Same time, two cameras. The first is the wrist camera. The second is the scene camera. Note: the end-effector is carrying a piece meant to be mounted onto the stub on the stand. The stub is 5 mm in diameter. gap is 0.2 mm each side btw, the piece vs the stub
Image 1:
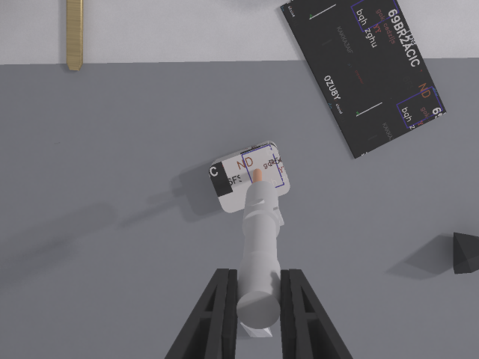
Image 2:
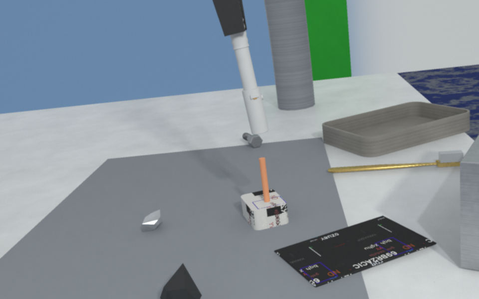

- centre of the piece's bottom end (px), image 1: (262, 195)
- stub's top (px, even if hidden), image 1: (257, 187)
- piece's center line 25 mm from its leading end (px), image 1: (261, 216)
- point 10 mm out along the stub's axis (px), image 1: (257, 192)
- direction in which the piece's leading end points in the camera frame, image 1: [0.05, -0.31, 0.95]
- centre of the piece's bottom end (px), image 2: (260, 131)
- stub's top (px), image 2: (261, 158)
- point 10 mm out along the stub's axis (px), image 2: (260, 146)
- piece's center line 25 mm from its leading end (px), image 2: (253, 101)
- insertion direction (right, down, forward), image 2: [0.13, 0.95, 0.27]
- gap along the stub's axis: 22.9 mm
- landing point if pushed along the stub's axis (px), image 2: (263, 159)
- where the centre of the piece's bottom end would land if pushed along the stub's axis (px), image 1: (261, 184)
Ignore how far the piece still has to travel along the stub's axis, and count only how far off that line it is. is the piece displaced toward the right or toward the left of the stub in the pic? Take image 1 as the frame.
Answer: toward the right
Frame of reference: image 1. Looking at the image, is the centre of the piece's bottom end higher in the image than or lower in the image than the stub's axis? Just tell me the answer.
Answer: higher
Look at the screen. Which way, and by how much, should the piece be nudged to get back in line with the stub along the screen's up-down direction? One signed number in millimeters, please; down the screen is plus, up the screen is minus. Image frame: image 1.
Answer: +1.5 mm
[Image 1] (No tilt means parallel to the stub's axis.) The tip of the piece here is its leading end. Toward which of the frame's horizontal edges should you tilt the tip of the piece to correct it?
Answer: Toward the bottom edge
